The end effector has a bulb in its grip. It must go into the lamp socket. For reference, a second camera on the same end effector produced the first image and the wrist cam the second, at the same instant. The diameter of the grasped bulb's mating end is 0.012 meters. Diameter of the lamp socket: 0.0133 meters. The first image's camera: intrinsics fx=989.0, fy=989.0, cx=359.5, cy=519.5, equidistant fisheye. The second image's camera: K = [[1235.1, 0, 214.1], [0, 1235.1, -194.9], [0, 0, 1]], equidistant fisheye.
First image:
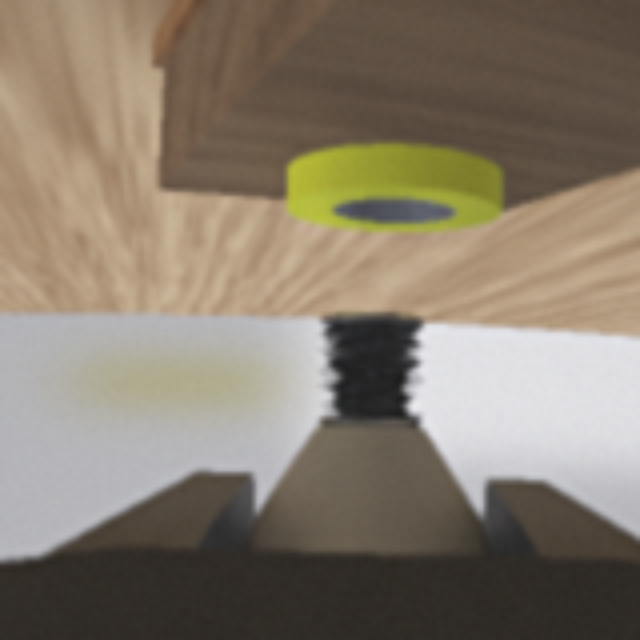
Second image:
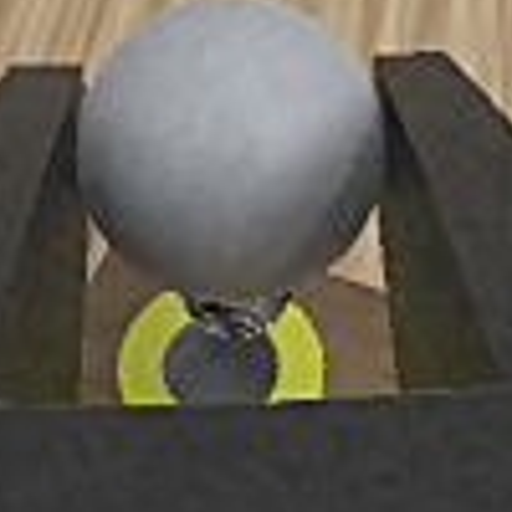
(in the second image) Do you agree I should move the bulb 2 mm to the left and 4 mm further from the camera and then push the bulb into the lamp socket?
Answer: Not yet. That move goes the wrong way. Shift the bulb 2 mm to the left and 4 mm nearer to the camera. Then push it straight in.
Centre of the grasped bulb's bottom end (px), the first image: (372, 317)
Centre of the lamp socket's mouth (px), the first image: (394, 211)
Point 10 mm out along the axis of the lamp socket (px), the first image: (392, 303)
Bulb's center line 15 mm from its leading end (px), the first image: (370, 453)
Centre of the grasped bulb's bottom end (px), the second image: (236, 291)
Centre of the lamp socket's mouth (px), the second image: (220, 366)
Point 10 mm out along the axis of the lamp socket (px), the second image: (218, 329)
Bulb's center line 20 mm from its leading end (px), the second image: (232, 195)
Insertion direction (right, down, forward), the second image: [0.03, 0.76, 0.65]
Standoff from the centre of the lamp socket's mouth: 11 mm
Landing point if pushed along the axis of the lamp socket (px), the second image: (238, 334)
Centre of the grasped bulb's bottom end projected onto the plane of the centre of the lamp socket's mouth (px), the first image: (374, 218)
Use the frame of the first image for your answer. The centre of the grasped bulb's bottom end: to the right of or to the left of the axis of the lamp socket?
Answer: Left
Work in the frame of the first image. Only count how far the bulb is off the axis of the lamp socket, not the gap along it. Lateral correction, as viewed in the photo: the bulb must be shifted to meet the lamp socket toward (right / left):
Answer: Right
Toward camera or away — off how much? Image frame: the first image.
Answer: 4 mm away from the camera.
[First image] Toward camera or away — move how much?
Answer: 4 mm toward the camera.
